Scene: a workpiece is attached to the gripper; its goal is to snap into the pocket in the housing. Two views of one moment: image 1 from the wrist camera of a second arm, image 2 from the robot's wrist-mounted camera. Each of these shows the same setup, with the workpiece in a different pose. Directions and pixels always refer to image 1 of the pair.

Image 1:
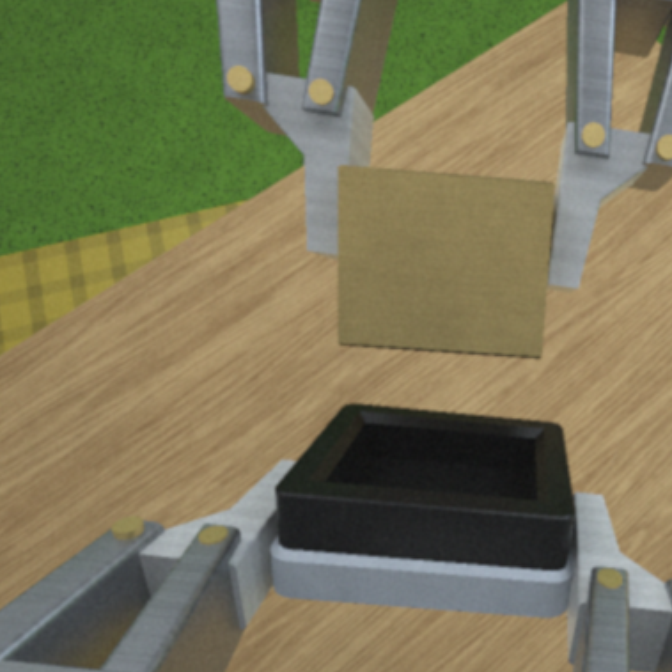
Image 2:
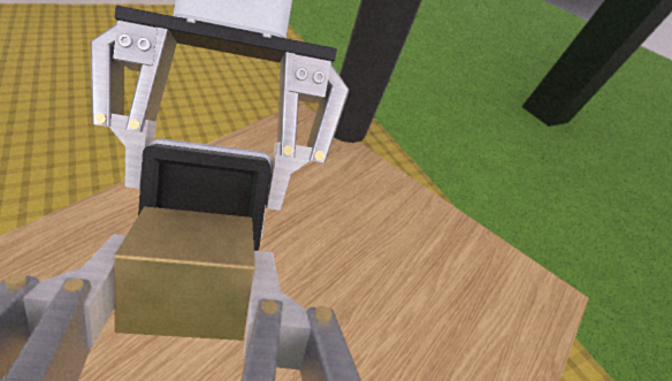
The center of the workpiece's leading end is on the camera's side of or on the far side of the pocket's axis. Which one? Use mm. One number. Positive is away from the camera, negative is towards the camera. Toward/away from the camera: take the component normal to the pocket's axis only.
+12

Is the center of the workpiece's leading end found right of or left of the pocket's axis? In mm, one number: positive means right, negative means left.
0

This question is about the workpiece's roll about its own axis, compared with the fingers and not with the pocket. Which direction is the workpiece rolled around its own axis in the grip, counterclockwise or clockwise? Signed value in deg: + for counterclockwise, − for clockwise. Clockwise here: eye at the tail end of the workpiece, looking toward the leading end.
-1

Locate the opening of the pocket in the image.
[442, 450]

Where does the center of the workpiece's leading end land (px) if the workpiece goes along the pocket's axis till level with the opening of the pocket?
[445, 428]

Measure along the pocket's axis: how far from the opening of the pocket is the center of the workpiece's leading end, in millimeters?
21 mm

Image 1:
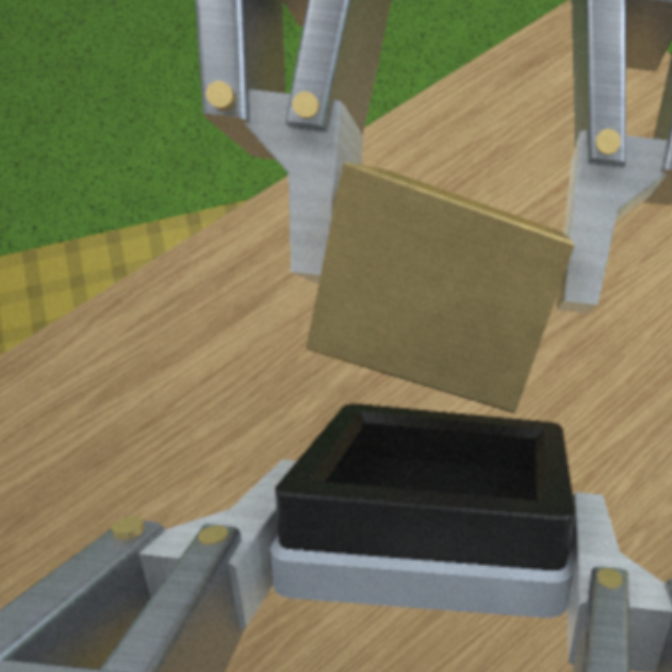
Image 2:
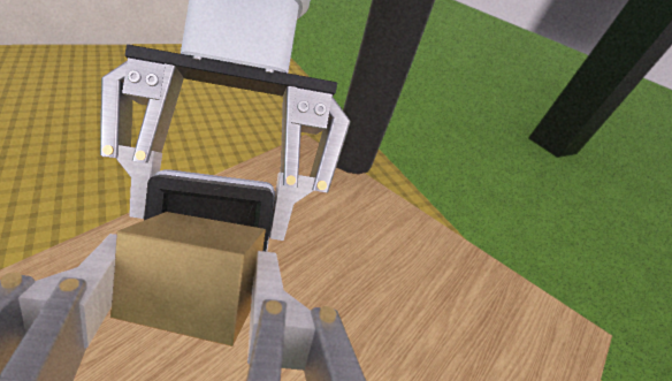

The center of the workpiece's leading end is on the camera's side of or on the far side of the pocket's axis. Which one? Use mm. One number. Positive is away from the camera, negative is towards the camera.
+5

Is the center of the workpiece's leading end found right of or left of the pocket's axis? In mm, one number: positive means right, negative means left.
-5

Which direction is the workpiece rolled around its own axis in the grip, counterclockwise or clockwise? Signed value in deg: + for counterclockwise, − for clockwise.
0

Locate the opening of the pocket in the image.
[442, 450]

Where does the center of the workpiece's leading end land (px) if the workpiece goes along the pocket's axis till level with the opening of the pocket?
[422, 440]

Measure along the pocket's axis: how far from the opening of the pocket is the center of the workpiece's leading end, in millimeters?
19 mm

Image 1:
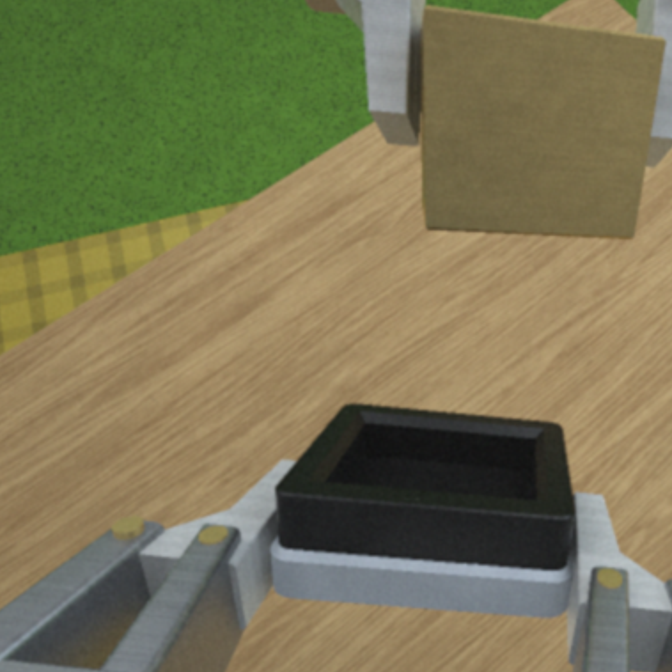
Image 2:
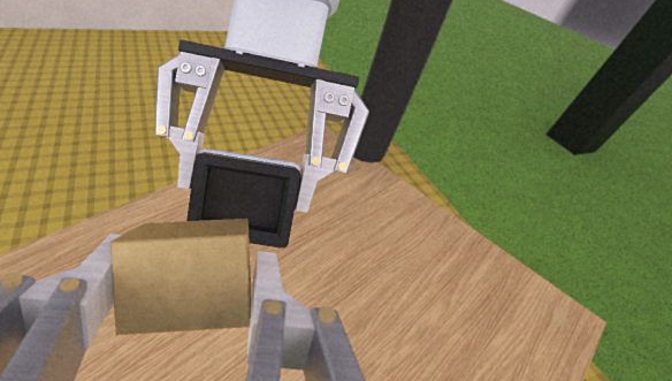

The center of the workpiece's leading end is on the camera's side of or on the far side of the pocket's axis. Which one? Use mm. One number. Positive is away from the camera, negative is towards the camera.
+14

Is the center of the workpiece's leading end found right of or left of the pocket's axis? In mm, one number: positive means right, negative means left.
+13

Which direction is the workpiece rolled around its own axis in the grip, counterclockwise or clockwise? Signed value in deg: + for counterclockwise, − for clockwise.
+10

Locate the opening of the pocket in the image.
[442, 450]

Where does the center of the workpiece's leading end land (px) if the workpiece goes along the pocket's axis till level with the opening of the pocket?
[500, 428]

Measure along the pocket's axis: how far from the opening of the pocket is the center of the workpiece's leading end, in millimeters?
50 mm

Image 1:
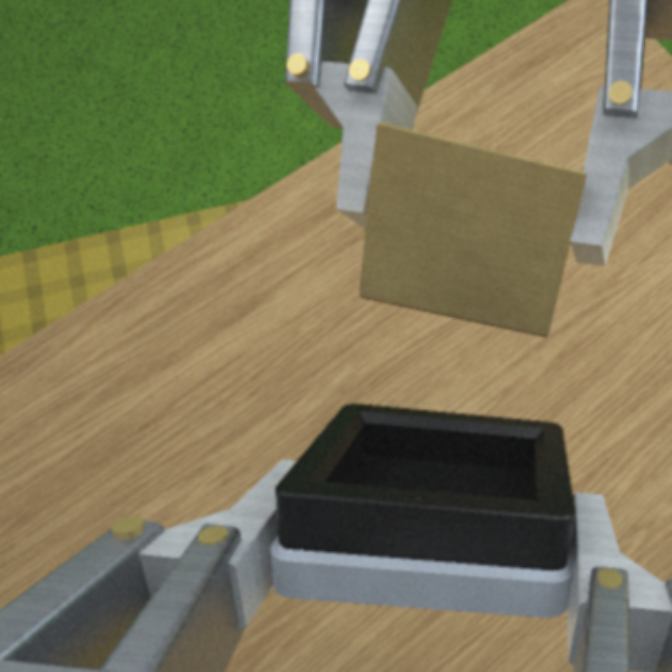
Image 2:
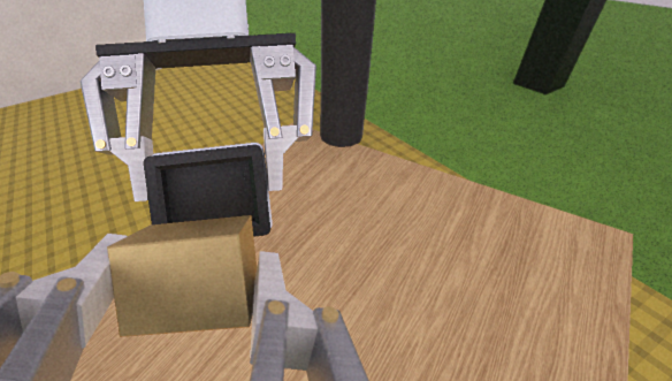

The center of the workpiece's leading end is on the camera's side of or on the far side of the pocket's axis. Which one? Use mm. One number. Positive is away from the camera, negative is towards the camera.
+21

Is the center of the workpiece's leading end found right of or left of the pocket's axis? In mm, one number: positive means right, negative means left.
+3

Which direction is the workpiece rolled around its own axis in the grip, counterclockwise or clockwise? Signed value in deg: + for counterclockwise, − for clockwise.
+14

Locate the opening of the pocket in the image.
[442, 450]

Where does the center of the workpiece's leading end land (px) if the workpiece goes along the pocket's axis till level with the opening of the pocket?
[455, 414]

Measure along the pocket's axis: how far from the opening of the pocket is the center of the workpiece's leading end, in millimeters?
29 mm

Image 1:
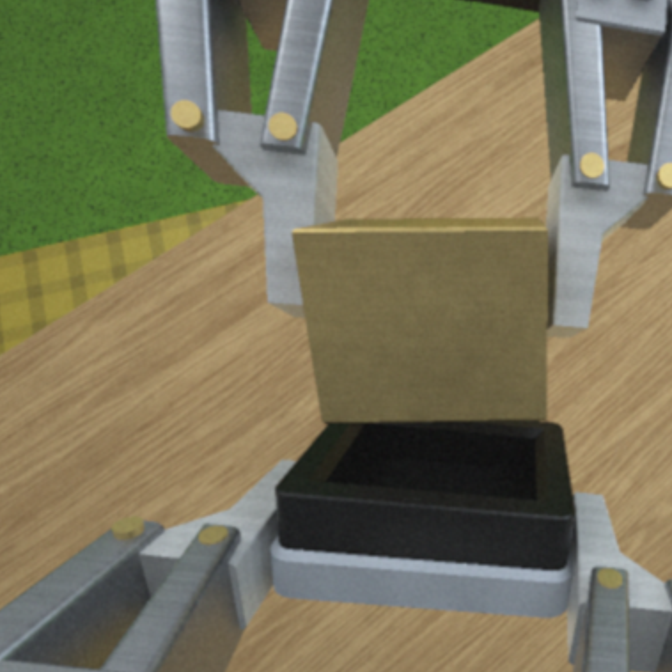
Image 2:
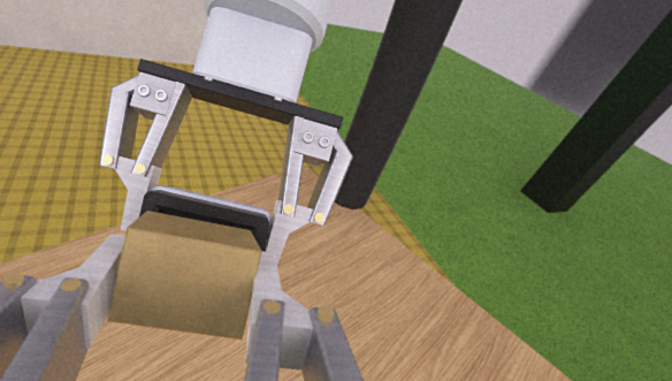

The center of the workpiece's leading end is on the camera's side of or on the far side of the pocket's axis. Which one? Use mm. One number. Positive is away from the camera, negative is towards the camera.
-3

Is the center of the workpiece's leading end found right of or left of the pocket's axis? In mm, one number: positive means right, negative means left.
0

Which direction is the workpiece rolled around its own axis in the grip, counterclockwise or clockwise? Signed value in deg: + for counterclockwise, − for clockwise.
-5

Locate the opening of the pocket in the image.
[442, 450]

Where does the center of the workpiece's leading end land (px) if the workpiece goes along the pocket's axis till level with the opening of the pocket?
[441, 456]

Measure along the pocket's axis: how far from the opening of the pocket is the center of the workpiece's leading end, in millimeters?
14 mm
